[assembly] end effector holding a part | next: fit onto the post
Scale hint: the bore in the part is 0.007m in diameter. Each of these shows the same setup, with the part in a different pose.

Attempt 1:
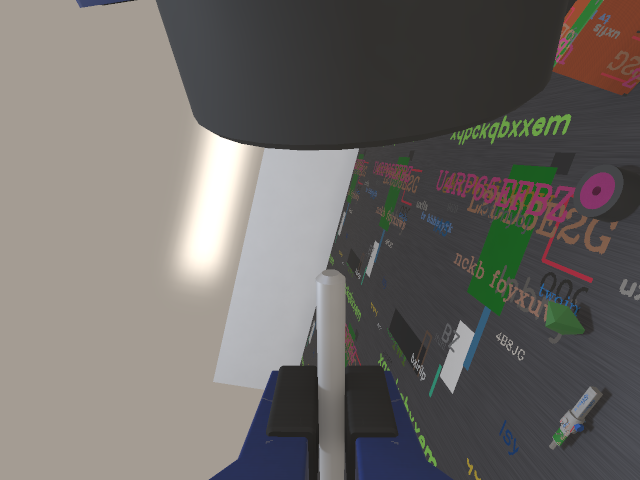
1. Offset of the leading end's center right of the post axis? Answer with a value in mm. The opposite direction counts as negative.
4.1
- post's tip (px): (330, 272)

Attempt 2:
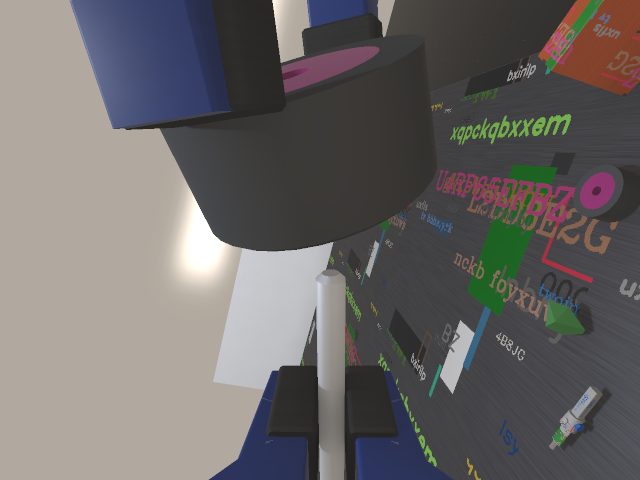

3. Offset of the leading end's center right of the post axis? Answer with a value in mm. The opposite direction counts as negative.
-1.7
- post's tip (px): (330, 272)

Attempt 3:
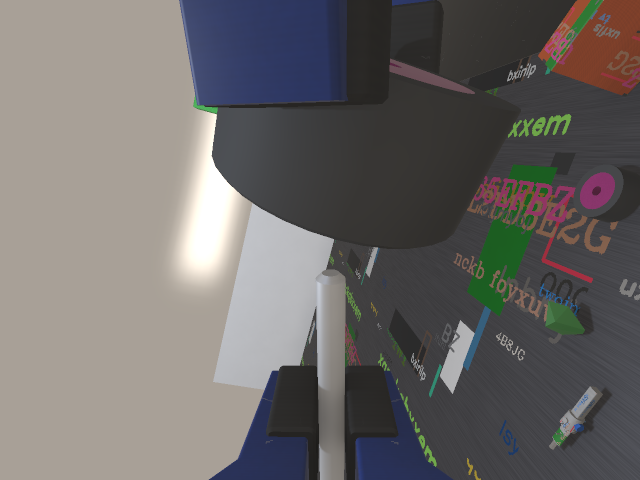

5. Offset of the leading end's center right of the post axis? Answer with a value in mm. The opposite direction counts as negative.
1.2
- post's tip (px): (330, 272)

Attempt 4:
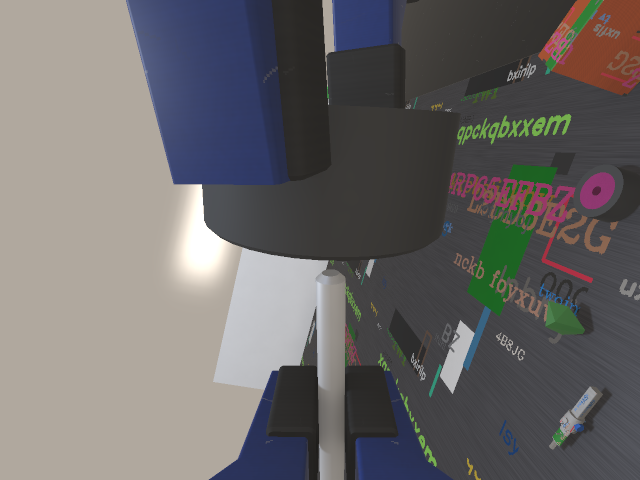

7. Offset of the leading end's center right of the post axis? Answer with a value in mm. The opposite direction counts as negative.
-1.1
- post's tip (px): (330, 272)

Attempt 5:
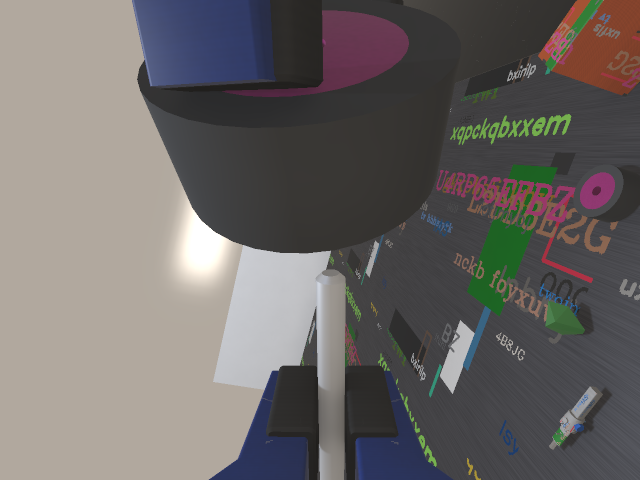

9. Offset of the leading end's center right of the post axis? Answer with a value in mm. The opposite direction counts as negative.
-3.0
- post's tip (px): (330, 272)

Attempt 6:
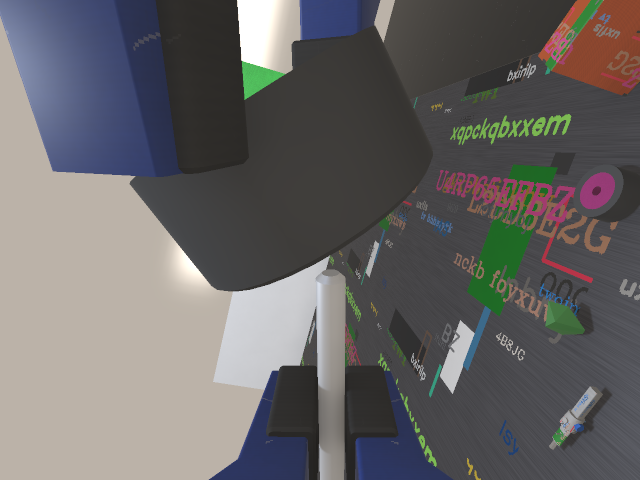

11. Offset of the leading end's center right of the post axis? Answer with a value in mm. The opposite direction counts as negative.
-2.1
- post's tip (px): (330, 272)
